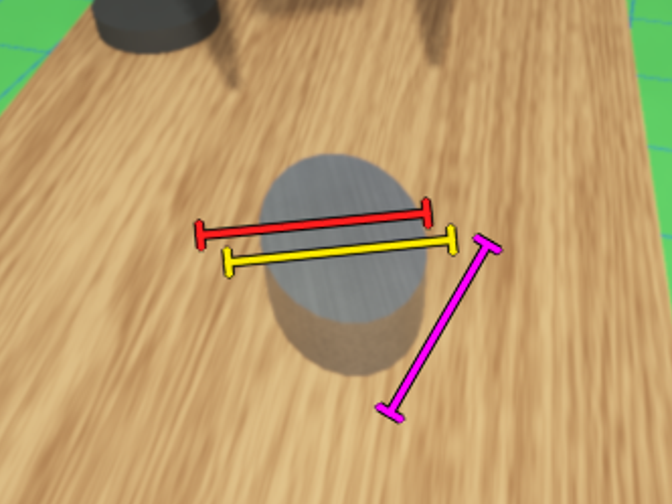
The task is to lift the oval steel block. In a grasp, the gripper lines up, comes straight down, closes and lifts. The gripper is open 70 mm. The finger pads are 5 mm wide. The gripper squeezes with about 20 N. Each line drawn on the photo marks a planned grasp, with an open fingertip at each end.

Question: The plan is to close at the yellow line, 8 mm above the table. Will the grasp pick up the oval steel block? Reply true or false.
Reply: true
